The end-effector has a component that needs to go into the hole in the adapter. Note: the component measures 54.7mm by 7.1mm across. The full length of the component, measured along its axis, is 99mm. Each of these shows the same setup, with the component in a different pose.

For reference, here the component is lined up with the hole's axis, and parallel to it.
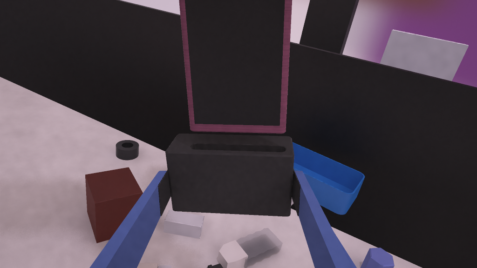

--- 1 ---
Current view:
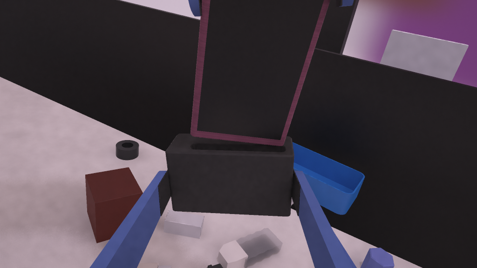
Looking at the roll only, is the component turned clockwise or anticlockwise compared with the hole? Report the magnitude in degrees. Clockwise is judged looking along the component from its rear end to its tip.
anticlockwise, 8 degrees
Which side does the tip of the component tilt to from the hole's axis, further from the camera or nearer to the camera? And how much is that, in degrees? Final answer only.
further, 13 degrees
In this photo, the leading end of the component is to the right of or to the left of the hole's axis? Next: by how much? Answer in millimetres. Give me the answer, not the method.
0 mm
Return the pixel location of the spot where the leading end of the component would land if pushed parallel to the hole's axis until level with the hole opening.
(237, 147)
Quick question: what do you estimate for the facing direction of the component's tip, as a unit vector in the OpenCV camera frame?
[-0.17, 0.80, 0.58]

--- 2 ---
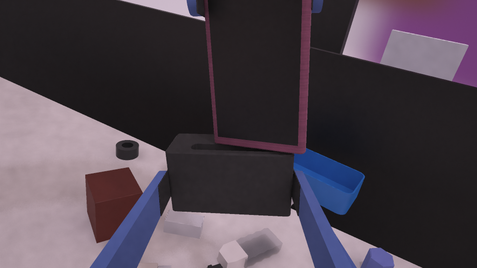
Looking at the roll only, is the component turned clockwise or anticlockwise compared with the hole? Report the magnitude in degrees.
clockwise, 17 degrees
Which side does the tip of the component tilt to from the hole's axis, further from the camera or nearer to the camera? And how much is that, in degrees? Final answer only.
nearer, 2 degrees
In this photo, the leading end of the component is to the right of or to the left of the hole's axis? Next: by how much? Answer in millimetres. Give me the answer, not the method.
right, 12 mm
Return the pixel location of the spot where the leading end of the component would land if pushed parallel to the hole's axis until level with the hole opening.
(258, 148)
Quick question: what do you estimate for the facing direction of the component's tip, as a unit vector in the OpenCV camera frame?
[0.04, 0.93, 0.36]

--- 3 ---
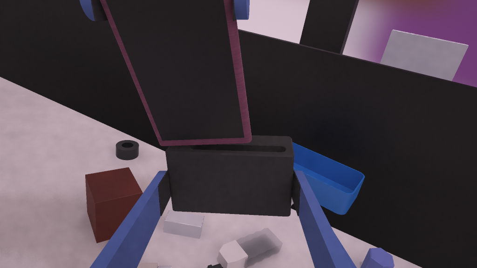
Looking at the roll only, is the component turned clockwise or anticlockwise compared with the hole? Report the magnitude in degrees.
0 degrees
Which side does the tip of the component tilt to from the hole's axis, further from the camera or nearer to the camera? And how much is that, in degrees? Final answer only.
further, 18 degrees
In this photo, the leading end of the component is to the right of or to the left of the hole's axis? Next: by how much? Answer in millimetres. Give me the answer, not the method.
left, 19 mm
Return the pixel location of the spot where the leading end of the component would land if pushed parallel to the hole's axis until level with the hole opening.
(205, 147)
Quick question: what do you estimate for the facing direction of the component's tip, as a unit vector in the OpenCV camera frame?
[0.11, 0.74, 0.66]

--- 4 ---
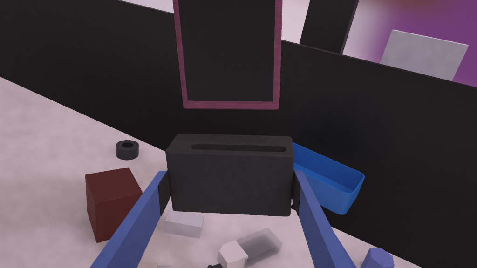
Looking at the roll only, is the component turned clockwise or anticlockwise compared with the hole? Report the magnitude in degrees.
0 degrees
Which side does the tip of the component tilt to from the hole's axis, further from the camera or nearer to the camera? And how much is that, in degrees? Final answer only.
0 degrees
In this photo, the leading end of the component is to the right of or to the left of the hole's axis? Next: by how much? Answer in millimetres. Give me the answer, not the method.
left, 3 mm
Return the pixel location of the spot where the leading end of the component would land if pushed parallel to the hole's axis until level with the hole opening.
(231, 144)
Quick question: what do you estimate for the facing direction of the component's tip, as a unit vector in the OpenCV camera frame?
[0.02, 0.92, 0.40]

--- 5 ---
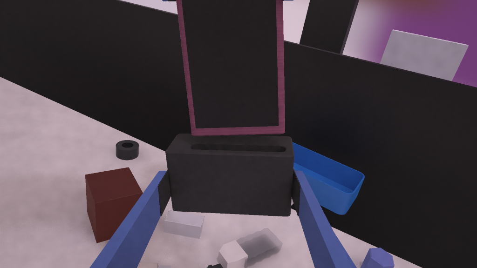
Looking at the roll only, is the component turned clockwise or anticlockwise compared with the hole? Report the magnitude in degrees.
0 degrees
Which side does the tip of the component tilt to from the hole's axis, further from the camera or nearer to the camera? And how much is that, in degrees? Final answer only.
nearer, 6 degrees
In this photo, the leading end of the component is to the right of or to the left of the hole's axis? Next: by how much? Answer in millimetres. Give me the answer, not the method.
0 mm
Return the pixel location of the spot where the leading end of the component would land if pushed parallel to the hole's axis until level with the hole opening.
(238, 145)
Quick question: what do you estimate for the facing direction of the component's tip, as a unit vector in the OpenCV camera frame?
[0.06, 0.95, 0.30]

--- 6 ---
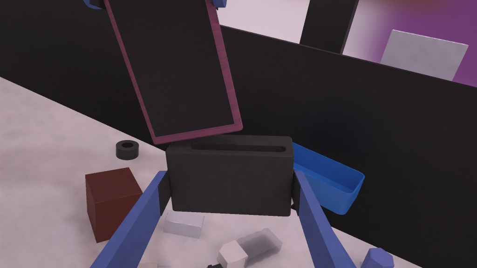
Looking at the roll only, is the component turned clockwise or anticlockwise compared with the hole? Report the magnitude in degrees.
0 degrees
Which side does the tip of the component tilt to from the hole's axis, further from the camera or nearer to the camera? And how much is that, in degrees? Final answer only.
nearer, 3 degrees
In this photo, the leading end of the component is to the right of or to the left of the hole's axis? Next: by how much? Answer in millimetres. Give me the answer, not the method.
left, 23 mm
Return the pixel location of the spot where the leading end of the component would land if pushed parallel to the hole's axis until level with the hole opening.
(198, 145)
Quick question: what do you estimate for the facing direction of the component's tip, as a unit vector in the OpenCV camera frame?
[0.21, 0.91, 0.36]

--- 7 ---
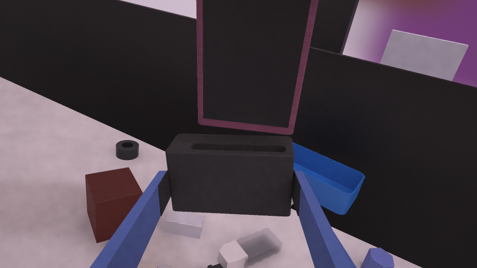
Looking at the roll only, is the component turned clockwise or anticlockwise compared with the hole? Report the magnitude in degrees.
clockwise, 1 degree
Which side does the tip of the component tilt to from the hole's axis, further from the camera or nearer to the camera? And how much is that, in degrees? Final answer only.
further, 10 degrees
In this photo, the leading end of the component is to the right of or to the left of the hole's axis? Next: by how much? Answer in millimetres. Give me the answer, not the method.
right, 5 mm
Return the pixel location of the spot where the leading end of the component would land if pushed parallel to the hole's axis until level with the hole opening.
(245, 146)
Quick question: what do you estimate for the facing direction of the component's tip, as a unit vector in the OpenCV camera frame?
[-0.07, 0.83, 0.55]
